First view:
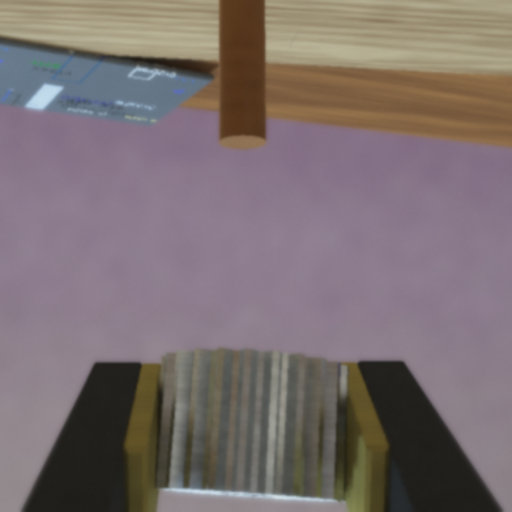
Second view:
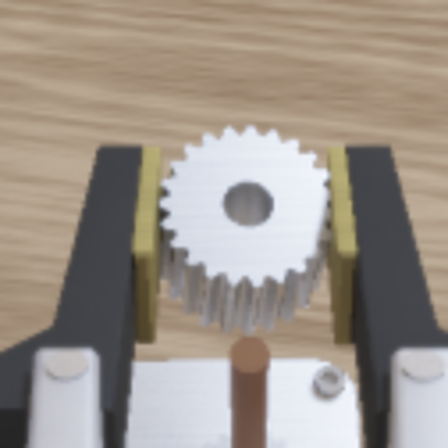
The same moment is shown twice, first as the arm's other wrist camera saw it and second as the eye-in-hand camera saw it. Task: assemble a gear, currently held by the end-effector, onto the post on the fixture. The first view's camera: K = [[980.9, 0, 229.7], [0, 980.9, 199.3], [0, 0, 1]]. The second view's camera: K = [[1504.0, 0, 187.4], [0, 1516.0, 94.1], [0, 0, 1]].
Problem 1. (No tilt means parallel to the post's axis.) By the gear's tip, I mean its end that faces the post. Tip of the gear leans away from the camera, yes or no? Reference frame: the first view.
Yes
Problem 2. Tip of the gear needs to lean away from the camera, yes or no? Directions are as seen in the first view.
No
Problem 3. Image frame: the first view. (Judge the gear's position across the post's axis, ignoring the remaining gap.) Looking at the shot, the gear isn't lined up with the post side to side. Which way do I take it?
Left
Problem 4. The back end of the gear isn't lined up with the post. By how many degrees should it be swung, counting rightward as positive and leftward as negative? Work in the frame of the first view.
+4°
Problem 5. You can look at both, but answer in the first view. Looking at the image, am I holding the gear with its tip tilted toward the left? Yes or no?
No
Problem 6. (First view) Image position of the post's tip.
(242, 142)
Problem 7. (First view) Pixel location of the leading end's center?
(255, 364)
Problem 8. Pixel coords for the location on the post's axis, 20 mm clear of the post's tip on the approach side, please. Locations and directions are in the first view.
(243, 299)
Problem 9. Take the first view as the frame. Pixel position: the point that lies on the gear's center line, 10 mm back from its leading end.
(250, 449)
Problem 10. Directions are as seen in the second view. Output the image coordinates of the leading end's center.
(240, 256)
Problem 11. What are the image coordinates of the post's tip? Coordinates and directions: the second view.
(249, 354)
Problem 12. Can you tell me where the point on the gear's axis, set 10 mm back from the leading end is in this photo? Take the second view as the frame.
(245, 222)
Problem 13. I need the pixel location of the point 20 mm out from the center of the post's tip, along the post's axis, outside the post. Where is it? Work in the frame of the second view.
(250, 289)
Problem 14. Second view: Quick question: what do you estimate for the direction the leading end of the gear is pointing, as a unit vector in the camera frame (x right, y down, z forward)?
[-0.04, 0.53, 0.85]
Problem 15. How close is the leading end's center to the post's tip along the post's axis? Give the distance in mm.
27.7 mm
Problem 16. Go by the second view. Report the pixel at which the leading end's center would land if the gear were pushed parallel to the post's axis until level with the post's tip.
(240, 350)
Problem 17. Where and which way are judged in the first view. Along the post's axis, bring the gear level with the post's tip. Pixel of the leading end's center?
(253, 144)
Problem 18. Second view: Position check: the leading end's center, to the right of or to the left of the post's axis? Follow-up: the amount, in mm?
1.4 mm left
